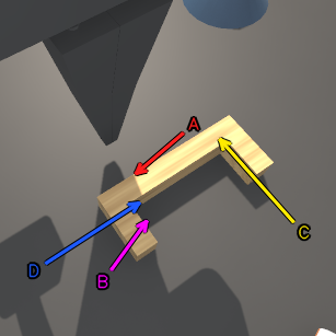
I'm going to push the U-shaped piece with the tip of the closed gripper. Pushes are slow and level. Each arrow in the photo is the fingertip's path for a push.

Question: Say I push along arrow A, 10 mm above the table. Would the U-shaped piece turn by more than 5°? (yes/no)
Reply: no
